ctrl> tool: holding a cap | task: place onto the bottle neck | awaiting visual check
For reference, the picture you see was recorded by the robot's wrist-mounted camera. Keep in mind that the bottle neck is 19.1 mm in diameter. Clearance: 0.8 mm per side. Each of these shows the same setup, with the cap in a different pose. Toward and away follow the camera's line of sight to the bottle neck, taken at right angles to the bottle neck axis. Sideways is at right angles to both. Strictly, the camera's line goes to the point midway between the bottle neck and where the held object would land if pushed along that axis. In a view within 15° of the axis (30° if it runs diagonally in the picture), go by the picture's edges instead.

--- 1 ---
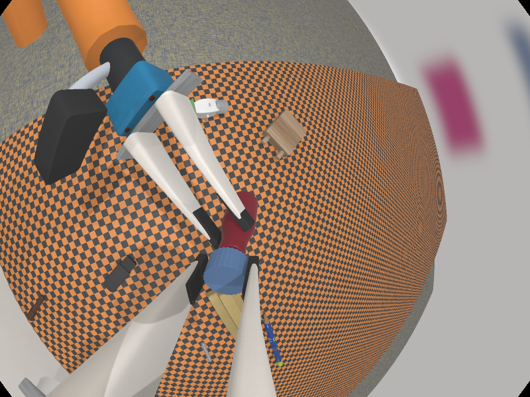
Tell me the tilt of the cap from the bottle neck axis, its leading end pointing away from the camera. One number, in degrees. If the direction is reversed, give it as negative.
0
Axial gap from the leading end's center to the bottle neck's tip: 6.6 mm

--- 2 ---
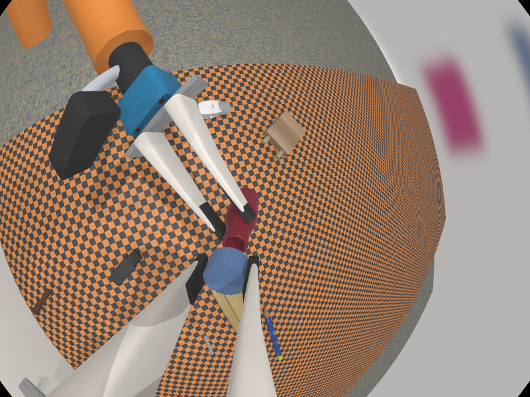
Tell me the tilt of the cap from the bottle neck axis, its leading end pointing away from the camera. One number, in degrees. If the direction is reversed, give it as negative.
1
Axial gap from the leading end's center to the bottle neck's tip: 20.4 mm

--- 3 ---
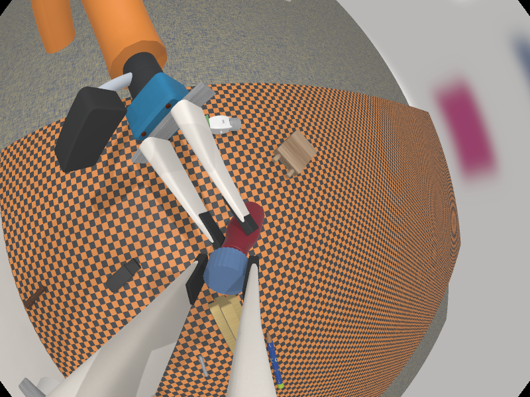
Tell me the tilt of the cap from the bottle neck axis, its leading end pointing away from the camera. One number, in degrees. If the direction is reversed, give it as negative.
-5
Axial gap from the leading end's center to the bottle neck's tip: 6.0 mm

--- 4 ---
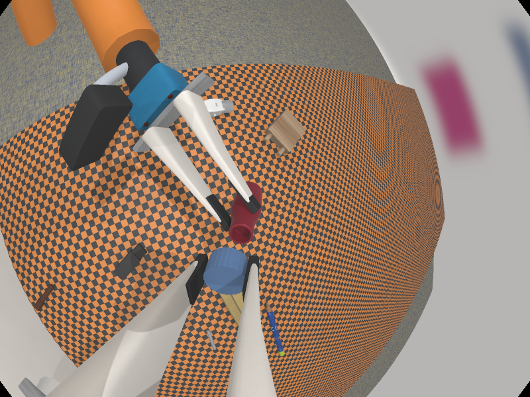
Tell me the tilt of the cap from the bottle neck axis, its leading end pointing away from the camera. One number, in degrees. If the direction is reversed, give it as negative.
0
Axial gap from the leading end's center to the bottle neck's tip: 29.9 mm

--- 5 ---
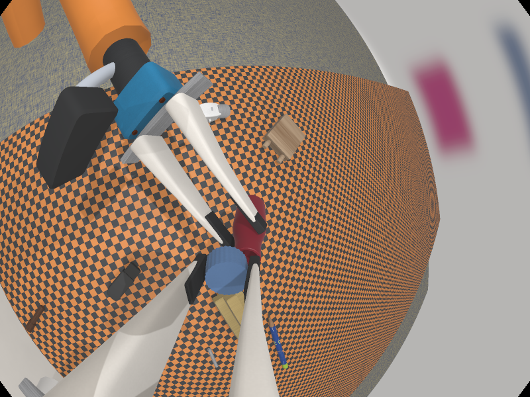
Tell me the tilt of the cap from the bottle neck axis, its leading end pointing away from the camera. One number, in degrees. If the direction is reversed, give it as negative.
6
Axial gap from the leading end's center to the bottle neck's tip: 6.3 mm

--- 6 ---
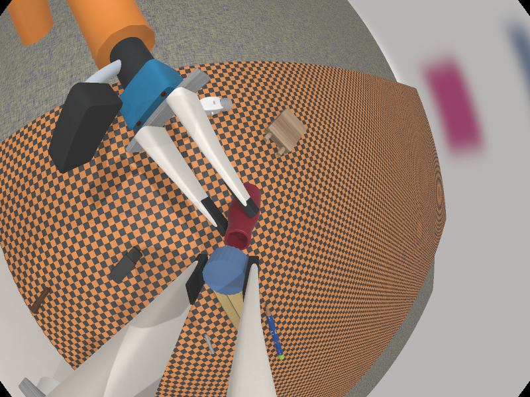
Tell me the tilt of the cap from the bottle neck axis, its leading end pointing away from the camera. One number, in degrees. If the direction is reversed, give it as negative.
8
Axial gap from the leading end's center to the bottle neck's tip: 20.0 mm

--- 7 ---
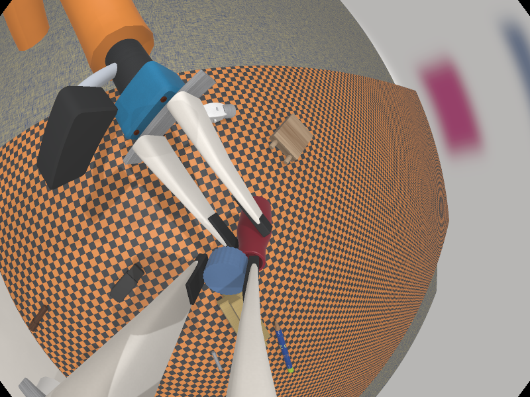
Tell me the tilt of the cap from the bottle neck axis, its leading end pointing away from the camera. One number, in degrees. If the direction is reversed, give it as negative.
3
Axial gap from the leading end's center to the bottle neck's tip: 1.2 mm
